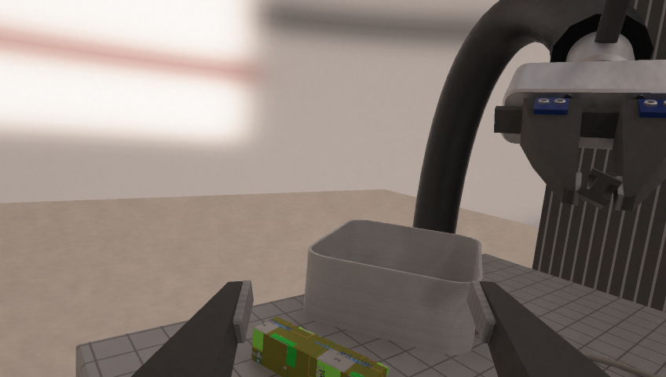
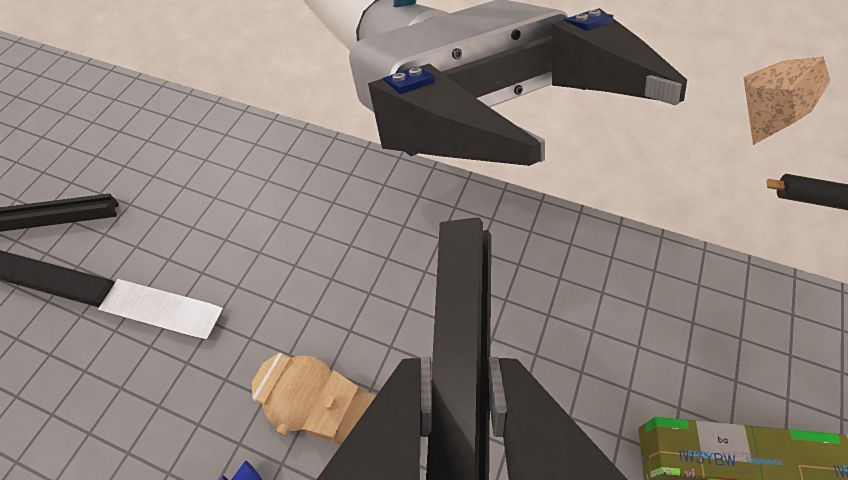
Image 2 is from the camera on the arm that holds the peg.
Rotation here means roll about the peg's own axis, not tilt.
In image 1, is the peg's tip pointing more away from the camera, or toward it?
Toward
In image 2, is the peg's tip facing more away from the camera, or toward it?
Away
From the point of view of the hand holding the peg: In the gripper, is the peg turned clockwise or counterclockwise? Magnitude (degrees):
Counterclockwise, 22.8°
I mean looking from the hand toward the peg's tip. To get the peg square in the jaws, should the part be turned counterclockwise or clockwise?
Clockwise
